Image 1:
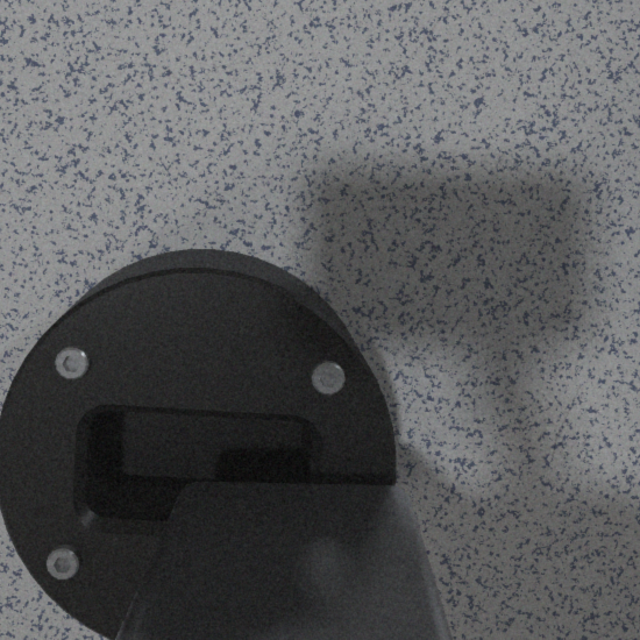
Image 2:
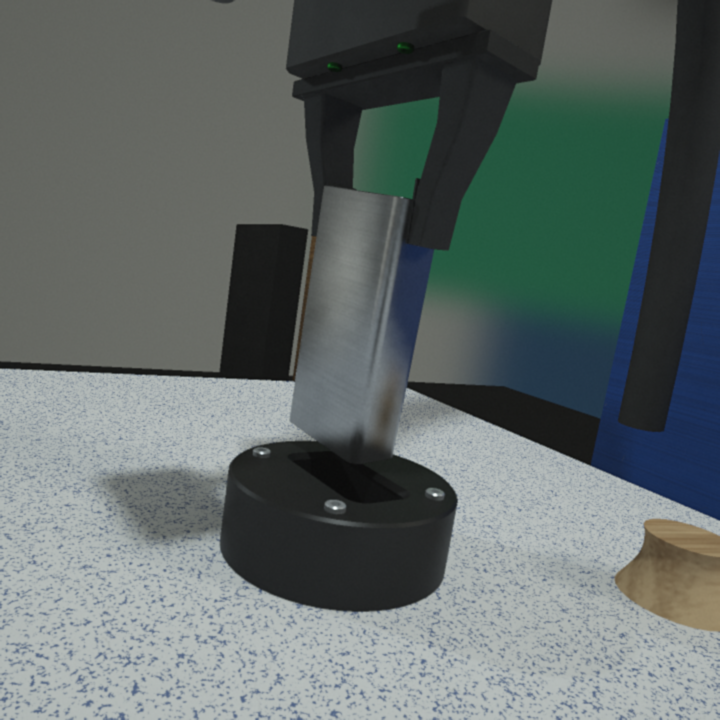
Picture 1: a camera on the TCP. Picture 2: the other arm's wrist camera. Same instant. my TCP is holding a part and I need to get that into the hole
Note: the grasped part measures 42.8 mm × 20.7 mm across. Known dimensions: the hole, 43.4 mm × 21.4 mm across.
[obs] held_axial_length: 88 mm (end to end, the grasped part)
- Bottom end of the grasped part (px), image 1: [293, 539]
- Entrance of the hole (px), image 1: [197, 474]
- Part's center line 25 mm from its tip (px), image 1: [288, 619]
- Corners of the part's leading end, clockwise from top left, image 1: [177, 480], [411, 485], [413, 599], [180, 591]
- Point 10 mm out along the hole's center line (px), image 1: [194, 499]
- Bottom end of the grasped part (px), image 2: [338, 437]
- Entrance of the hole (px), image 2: [346, 474]
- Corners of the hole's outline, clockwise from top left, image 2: [288, 455], [337, 452], [410, 495], [356, 502]
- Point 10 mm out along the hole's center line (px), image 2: [350, 446]
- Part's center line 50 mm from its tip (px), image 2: [361, 306]
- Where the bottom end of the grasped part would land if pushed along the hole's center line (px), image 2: [336, 455]
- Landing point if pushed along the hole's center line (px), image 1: [291, 520]
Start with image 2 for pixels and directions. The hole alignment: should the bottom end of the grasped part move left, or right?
Right
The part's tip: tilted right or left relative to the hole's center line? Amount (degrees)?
Left, 1°
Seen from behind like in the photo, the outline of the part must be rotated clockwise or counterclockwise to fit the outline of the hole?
clockwise
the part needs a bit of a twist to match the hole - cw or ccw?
cw
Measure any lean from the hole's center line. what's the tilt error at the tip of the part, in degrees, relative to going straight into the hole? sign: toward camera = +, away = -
-6°
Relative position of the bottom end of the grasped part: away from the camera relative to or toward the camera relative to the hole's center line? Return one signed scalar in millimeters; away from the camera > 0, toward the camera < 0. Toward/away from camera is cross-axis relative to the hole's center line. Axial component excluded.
19.6
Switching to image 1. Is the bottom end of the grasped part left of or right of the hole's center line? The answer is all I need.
Right
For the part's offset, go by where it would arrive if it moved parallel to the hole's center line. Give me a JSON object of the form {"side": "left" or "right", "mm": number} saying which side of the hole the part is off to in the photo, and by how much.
{"side": "right", "mm": 17.9}
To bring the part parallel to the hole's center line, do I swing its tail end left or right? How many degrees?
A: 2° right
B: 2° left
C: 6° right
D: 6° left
C
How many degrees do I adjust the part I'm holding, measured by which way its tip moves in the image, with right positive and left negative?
-6°
